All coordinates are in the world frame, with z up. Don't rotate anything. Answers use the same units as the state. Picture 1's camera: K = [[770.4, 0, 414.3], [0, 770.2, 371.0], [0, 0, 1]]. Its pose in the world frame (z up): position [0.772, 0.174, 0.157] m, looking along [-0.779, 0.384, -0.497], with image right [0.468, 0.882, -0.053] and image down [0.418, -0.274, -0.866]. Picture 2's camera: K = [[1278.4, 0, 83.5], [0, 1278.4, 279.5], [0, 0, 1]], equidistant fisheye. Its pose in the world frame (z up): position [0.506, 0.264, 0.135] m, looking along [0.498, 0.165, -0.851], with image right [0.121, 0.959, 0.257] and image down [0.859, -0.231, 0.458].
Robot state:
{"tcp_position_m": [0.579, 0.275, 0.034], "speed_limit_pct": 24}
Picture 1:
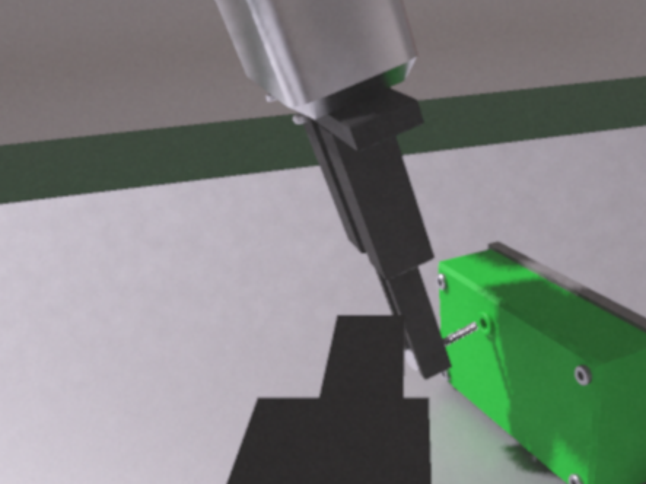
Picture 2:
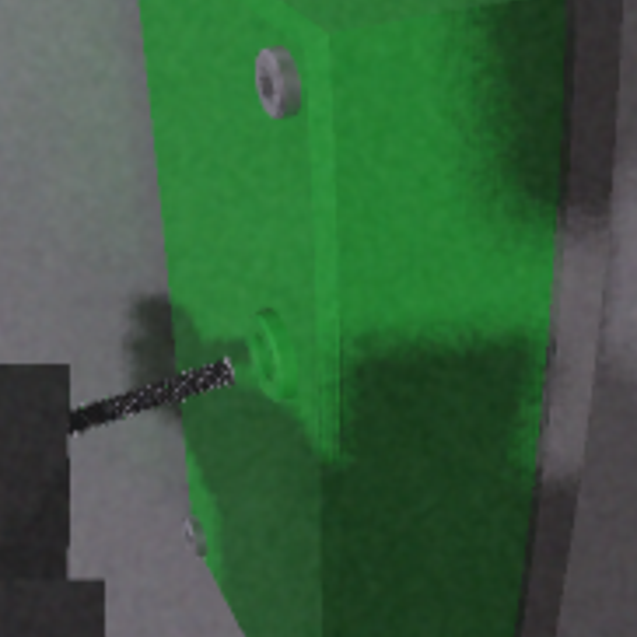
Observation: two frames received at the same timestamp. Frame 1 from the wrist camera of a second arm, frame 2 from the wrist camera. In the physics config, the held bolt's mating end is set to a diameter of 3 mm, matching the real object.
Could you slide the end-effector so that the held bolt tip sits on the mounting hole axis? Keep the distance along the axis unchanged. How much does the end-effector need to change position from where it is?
[0.000, 0.000, -0.001]
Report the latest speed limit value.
24%
